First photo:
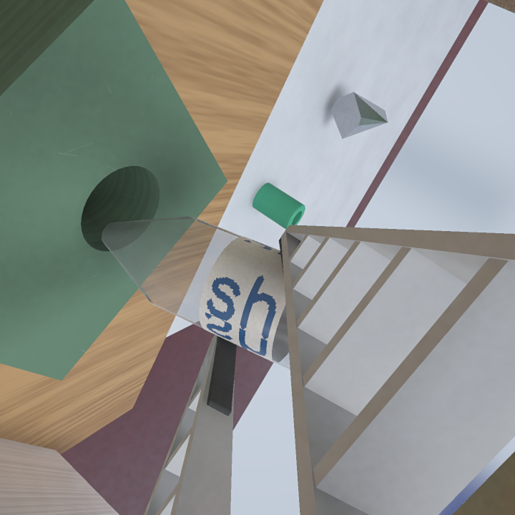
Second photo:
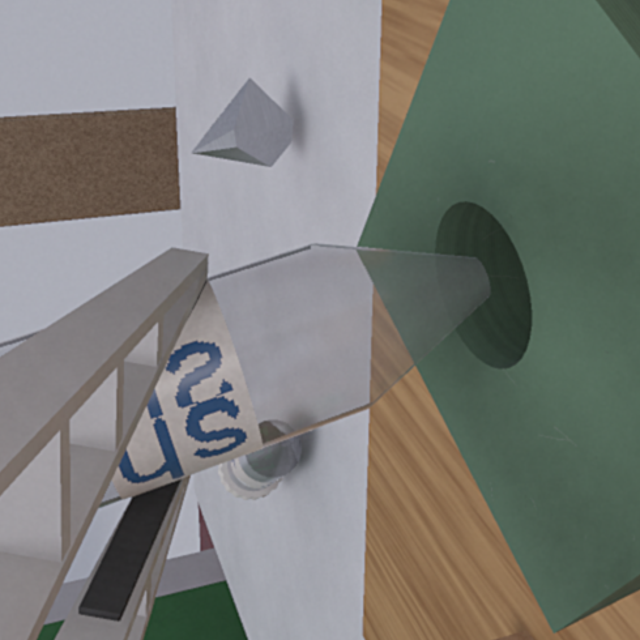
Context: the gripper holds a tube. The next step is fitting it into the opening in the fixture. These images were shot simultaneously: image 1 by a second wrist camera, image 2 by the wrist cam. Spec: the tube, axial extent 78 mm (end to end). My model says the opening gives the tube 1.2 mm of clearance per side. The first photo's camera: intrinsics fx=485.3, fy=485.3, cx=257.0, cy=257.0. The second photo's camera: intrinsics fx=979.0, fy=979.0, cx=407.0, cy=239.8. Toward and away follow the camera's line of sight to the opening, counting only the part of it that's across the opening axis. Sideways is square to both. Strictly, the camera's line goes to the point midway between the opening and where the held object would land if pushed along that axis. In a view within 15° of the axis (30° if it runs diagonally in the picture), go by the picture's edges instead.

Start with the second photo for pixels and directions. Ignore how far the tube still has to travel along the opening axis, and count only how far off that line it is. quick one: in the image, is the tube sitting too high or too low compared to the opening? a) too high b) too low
a
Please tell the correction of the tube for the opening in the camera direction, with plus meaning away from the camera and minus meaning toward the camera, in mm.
+7.9 mm
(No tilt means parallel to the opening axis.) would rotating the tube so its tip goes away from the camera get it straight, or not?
yes
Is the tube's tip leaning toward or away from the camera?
It's leaning toward the camera.
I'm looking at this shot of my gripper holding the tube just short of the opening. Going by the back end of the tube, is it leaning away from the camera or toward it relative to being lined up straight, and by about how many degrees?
Away from the camera, 11.9°
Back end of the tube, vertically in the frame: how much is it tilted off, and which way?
2.4°, down
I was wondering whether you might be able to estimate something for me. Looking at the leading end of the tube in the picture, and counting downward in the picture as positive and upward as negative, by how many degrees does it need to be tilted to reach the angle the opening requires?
+2.4°
